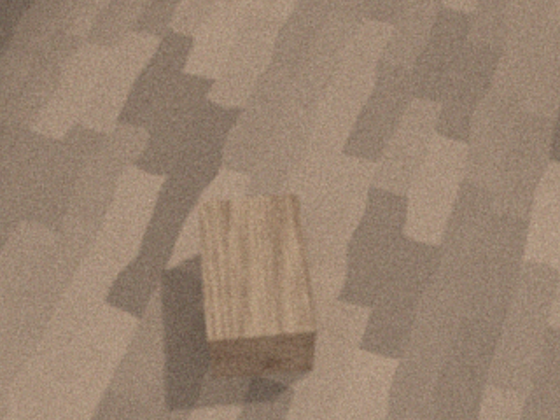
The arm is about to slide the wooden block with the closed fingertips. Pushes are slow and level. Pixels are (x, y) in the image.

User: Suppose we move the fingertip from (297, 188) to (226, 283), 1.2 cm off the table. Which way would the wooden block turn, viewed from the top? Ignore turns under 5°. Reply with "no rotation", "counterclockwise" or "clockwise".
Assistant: counterclockwise

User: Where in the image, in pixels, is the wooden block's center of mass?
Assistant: (255, 286)

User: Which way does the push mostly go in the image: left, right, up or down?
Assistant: down
